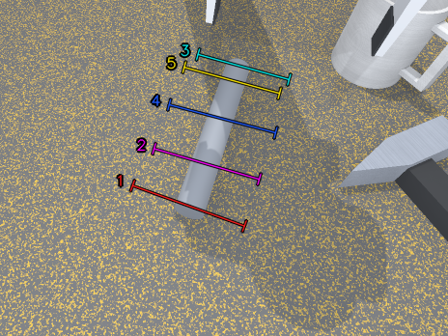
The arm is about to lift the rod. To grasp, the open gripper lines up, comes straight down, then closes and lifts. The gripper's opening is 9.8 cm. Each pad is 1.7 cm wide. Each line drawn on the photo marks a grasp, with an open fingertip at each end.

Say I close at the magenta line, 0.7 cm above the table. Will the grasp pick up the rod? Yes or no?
Yes
